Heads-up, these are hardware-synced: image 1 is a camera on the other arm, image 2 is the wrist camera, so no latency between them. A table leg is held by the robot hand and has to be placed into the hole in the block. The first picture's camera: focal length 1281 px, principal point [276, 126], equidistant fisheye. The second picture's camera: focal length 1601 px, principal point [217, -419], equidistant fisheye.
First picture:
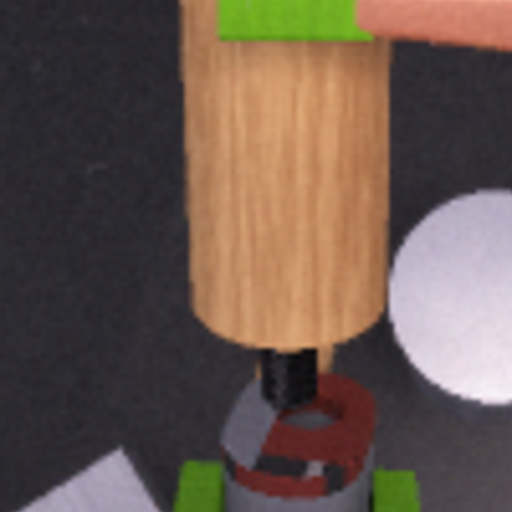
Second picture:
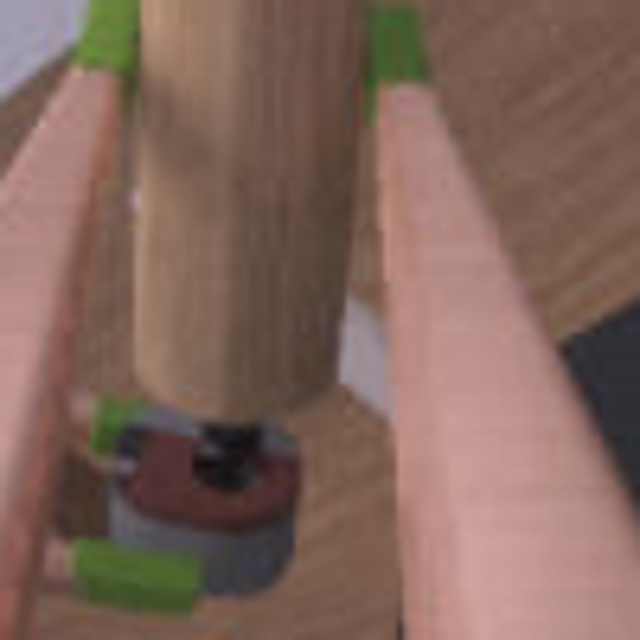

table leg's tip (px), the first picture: [289, 394]
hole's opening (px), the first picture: [308, 407]
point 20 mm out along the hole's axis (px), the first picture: [308, 283]
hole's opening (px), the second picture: [230, 465]
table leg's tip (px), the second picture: [232, 440]
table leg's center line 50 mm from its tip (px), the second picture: [248, 135]
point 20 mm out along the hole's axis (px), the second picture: [236, 356]
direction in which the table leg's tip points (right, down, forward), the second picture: [-0.03, 0.96, 0.26]
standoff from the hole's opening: 2.2 mm
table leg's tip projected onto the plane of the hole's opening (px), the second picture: [231, 451]
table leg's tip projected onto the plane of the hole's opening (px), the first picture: [289, 406]
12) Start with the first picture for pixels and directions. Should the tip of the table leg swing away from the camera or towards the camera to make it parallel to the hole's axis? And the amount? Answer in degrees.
towards, 0.1 deg
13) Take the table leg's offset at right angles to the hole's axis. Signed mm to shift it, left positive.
-2.6 mm
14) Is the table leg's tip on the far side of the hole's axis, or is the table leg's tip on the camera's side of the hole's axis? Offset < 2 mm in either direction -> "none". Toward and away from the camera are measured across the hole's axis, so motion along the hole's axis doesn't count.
none
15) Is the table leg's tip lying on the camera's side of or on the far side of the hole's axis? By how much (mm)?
far side, 0.1 mm
